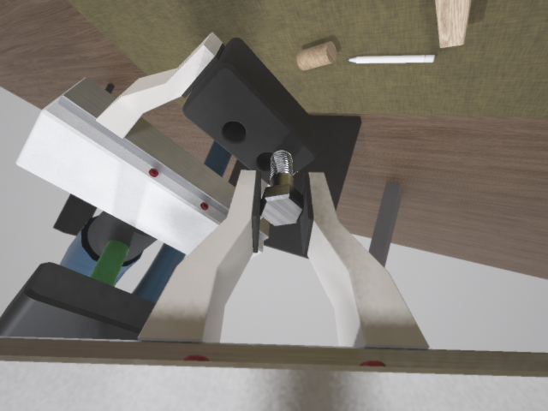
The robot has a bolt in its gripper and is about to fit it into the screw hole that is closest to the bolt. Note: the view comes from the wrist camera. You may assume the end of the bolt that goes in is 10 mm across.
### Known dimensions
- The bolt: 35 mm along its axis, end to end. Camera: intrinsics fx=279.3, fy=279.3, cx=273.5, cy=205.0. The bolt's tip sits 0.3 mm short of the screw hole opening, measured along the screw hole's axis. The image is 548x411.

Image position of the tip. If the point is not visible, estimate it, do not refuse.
[281, 158]
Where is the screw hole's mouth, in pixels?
[267, 161]
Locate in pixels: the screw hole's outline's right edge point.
[278, 162]
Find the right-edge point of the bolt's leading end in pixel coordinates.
[291, 158]
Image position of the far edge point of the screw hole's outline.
[267, 170]
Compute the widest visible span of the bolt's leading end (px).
21 px
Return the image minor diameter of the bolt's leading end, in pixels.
17 px
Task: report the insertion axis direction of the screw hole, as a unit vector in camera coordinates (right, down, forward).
[0.02, -0.70, 0.71]
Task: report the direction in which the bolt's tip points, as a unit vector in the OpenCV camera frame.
[0.02, -0.70, 0.71]
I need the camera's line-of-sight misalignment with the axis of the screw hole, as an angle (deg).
36 deg
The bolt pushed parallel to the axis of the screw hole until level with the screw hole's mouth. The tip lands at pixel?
[281, 158]
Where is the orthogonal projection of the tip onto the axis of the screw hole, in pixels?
[267, 162]
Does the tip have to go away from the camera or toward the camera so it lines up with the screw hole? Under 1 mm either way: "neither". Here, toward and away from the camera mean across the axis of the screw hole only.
Away
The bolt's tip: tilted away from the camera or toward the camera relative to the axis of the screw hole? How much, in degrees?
0 deg
